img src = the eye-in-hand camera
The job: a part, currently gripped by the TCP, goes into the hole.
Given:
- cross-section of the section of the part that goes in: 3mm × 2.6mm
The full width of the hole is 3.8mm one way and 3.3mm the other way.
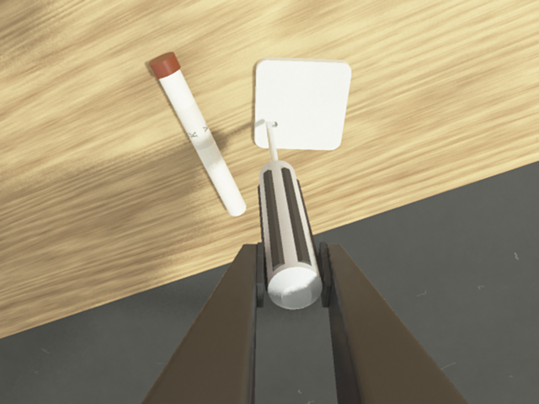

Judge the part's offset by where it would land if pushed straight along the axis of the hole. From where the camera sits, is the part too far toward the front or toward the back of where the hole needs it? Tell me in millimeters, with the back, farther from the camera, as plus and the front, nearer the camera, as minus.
-4.3 mm

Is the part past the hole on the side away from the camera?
No

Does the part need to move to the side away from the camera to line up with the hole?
Yes

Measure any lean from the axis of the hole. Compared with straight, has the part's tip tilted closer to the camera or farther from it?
Farther from the camera.

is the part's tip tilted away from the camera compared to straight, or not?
yes

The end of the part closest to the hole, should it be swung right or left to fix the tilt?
It should be swung right.

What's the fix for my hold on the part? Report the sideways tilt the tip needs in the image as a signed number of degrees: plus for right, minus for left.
3°

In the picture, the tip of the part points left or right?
left

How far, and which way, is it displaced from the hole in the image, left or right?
2.8 mm left
